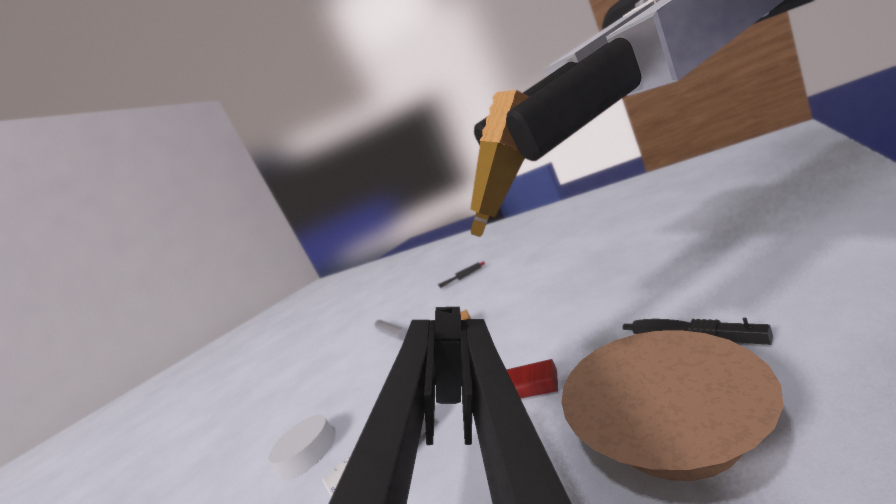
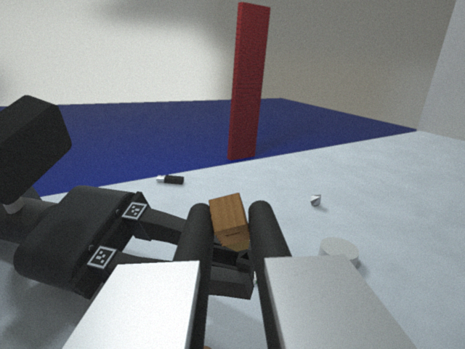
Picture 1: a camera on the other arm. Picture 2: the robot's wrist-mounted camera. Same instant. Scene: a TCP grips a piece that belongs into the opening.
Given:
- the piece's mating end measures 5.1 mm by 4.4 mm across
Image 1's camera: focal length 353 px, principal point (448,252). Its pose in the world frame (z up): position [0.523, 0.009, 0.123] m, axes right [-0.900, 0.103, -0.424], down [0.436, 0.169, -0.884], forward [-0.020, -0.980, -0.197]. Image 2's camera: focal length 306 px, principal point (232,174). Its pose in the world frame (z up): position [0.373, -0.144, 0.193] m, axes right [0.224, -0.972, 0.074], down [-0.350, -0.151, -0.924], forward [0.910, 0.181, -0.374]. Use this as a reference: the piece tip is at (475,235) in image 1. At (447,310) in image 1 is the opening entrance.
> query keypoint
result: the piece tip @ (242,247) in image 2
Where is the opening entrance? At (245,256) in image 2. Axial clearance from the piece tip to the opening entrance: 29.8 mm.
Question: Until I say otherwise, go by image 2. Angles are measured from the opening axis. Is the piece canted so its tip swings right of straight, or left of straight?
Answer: Right

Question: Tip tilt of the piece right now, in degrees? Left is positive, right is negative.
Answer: -6°

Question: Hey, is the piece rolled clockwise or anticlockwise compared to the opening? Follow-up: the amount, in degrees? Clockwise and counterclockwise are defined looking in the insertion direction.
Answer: Unclear from this view: probably between 6° anticlockwise and 35° anticlockwise. A closer look or another angle would help.

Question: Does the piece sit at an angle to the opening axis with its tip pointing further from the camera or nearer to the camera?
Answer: further

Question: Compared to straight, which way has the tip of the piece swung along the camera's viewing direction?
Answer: Away from the camera

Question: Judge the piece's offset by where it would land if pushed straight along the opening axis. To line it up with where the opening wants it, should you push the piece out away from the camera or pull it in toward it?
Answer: Push out

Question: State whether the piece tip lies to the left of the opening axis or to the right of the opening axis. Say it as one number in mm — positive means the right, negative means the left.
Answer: -1.4

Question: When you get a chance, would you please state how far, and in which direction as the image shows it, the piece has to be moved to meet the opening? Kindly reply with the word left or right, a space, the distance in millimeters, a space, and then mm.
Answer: right 1.4 mm
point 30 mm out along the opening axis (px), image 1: (447,235)
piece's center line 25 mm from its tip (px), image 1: (495,172)
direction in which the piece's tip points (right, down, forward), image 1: [-0.29, 0.94, 0.19]
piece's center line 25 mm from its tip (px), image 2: (236,233)
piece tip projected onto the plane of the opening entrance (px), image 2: (243,273)
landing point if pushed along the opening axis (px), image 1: (474,308)
